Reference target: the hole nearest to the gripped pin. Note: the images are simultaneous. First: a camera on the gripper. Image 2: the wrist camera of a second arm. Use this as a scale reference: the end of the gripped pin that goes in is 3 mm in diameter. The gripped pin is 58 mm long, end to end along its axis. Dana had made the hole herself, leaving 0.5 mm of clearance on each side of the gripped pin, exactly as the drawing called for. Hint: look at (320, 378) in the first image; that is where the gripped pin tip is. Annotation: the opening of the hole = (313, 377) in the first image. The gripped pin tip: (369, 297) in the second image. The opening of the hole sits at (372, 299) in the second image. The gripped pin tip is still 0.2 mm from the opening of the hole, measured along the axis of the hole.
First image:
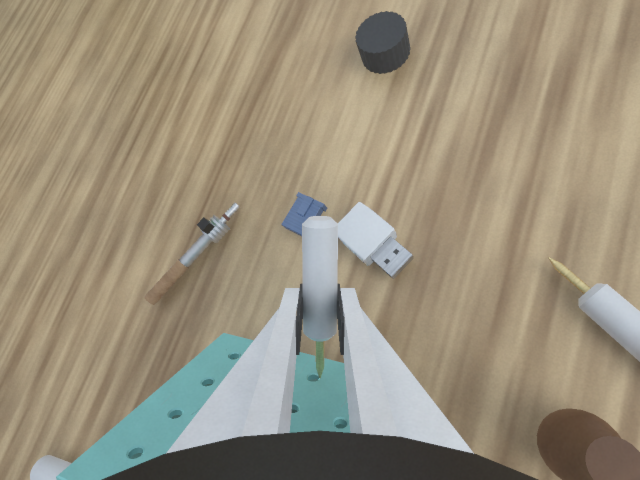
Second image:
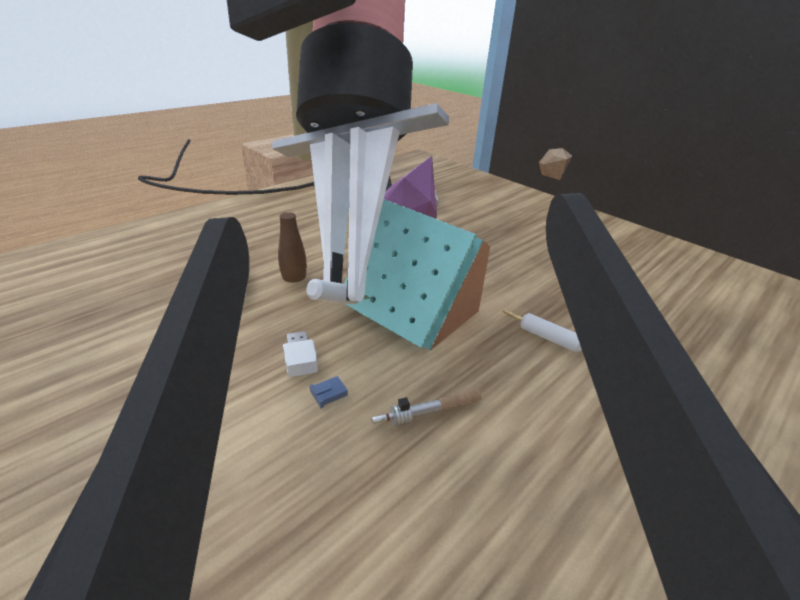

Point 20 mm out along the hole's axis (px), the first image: (312, 328)
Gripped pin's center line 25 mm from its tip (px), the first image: (320, 312)
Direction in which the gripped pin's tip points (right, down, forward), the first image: [0.00, 0.97, 0.26]
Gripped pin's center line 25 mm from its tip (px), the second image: (347, 294)
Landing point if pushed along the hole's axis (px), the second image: (370, 298)
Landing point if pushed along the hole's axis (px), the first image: (320, 378)
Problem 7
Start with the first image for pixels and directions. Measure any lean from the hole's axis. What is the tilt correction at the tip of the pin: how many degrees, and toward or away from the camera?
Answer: 5° away from the camera
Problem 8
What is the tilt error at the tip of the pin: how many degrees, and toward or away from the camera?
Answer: 5° toward the camera
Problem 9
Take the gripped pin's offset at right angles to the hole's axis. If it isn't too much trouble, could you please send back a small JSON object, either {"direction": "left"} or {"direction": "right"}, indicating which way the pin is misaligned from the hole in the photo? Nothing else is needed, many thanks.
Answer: {"direction": "right"}
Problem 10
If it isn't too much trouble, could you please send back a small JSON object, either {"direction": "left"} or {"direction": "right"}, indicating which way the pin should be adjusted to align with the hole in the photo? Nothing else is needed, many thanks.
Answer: {"direction": "left"}
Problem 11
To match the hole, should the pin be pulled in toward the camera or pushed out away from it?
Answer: Pushed out
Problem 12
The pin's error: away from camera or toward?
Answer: Toward the camera.
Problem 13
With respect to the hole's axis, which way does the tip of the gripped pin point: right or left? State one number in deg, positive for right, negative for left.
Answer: 0
